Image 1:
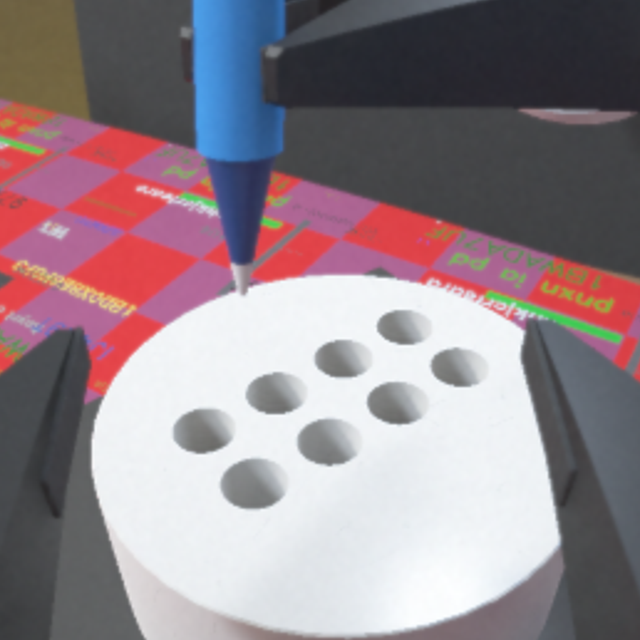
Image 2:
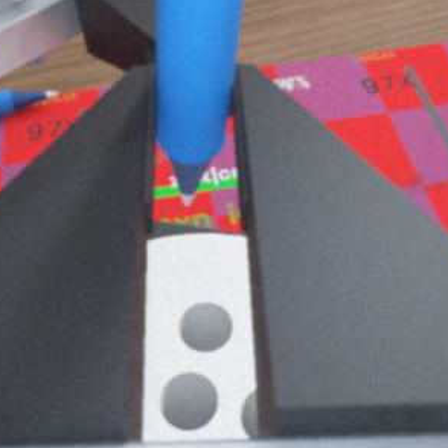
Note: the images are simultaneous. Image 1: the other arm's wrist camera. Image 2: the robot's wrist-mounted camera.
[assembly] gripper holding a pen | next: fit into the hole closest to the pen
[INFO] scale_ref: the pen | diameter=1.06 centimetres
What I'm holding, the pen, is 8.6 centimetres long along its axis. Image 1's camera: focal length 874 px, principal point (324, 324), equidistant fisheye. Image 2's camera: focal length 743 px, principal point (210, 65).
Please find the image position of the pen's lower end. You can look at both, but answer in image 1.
(242, 295)
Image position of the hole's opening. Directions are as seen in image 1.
(254, 483)
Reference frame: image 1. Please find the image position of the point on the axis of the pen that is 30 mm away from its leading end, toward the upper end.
(239, 70)
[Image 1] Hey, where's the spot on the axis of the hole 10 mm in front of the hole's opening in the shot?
(250, 440)
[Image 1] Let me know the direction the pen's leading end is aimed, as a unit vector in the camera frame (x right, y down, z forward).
[-0.02, 0.88, 0.48]
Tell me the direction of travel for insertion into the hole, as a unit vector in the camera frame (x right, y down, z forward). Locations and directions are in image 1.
[0.01, 0.79, 0.62]
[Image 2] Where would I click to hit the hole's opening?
(205, 326)
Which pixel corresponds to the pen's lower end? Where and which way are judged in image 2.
(187, 203)
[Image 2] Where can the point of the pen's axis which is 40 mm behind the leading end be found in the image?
(196, 46)
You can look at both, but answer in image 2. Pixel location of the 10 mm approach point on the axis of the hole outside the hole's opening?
(203, 299)
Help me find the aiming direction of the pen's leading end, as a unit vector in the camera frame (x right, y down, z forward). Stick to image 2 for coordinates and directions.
[-0.06, 0.65, 0.76]
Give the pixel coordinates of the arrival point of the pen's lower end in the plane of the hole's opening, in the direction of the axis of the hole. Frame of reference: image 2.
(197, 324)
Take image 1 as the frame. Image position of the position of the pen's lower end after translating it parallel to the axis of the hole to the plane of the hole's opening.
(260, 490)
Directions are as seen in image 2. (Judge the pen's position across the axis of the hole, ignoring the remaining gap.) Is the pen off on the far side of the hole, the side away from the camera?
Yes
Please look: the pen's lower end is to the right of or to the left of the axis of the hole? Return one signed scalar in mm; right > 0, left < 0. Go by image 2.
-1.7
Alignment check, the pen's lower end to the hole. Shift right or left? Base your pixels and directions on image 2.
right
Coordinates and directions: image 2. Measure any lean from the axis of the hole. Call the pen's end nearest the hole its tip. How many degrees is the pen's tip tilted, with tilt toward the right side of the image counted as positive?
-4.3°
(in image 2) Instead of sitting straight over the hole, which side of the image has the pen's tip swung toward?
Left
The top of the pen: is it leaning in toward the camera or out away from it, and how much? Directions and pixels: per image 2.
In toward the camera, 8.8 degrees
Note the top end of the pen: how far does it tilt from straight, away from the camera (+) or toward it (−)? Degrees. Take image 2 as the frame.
-8.8°
